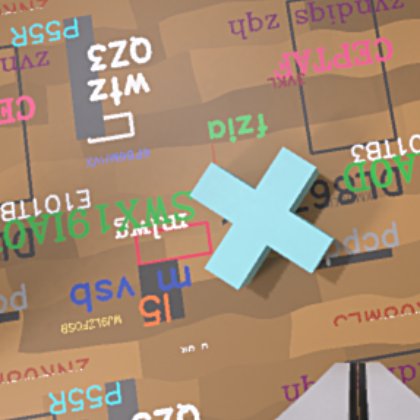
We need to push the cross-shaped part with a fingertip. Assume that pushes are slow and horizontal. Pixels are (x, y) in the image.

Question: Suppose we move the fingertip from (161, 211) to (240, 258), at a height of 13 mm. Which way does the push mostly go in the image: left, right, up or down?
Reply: right

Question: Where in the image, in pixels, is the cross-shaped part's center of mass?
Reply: (265, 217)

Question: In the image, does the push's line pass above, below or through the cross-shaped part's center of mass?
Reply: Below it

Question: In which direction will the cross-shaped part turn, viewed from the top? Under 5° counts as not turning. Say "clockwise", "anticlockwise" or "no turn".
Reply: anticlockwise
